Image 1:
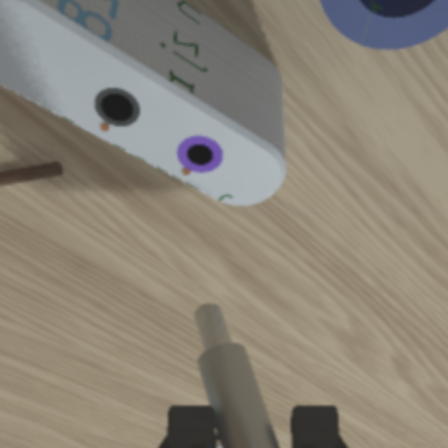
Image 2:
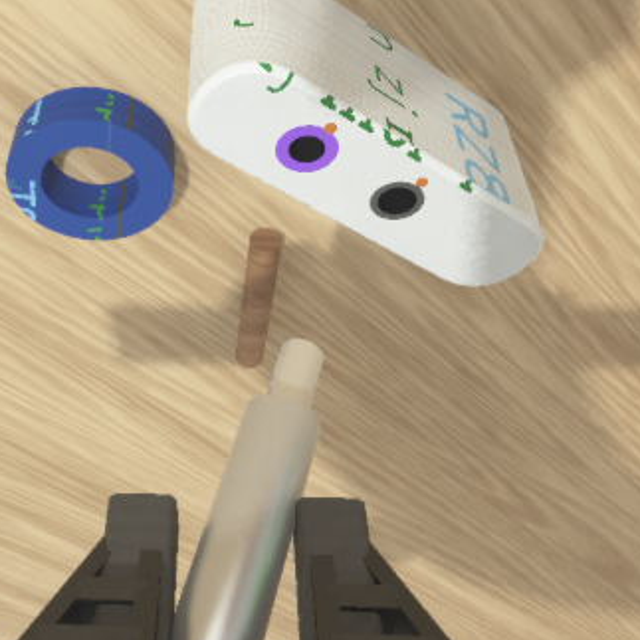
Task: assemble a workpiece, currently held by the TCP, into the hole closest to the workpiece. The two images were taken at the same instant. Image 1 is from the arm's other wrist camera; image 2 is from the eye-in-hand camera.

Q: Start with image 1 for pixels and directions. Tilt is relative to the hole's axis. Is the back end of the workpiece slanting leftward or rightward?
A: It slants rightward.
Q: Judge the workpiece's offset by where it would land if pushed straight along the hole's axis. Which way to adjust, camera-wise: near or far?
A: Near.
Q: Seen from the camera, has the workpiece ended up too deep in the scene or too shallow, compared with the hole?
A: Too deep
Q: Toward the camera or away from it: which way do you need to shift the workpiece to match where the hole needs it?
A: Toward
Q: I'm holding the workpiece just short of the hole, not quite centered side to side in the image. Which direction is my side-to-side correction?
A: Leftward.
